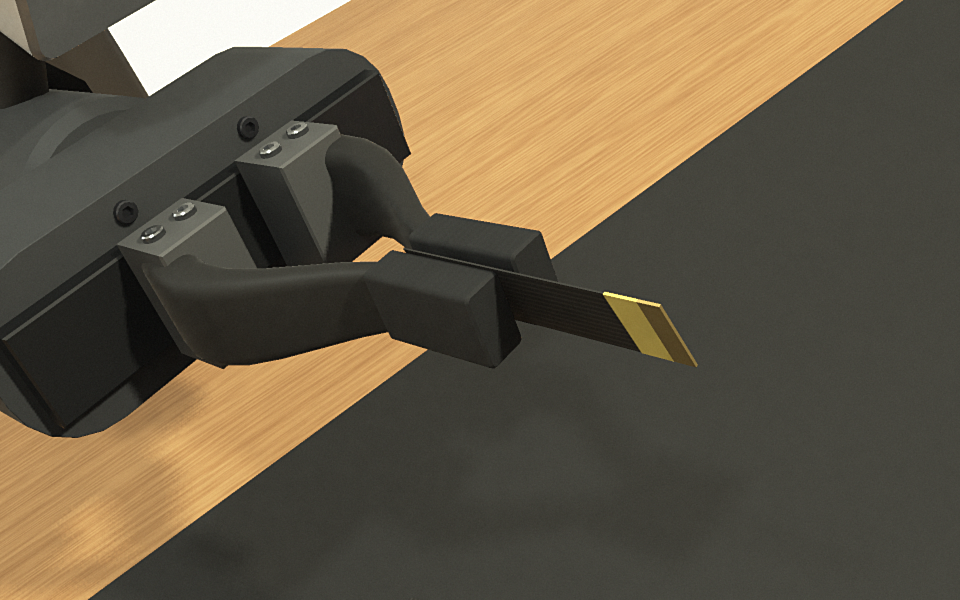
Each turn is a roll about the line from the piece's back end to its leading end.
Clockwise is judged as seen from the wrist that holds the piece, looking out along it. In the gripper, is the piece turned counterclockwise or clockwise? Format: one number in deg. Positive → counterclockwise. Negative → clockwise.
-16

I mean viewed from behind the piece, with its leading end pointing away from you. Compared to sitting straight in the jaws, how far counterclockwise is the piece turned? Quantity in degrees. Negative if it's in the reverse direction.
-16

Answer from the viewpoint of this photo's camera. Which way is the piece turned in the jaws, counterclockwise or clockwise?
counterclockwise

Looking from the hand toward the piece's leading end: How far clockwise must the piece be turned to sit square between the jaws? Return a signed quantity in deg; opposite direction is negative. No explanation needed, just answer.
-16
